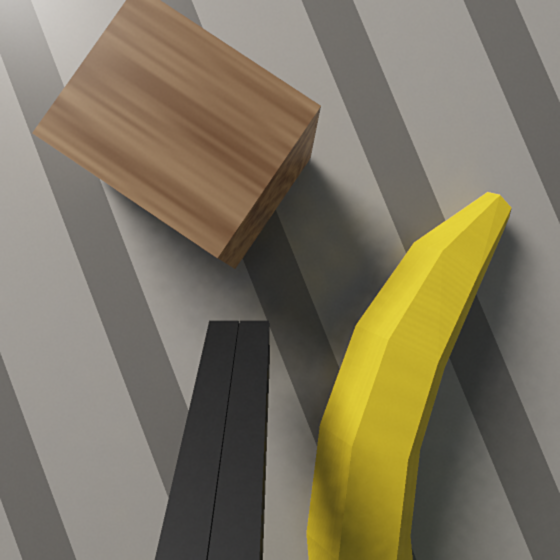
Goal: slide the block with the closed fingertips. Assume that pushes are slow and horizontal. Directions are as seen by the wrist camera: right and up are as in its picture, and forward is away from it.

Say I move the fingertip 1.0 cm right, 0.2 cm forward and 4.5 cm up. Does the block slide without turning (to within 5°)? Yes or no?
No
